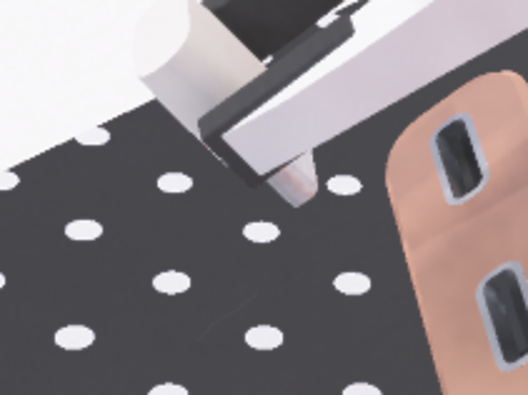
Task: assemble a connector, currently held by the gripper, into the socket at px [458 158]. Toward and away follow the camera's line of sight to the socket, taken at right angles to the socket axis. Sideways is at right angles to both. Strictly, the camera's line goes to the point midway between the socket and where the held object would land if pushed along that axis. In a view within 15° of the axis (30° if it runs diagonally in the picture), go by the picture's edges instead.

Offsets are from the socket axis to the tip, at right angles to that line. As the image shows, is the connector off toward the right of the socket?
No
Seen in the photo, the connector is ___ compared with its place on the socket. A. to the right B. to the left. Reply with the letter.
B
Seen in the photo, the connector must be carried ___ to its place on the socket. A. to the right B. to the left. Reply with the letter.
A
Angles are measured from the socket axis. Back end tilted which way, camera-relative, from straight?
Away from the camera.
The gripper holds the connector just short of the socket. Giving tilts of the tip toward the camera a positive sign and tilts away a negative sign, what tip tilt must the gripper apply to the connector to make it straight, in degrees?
-4°
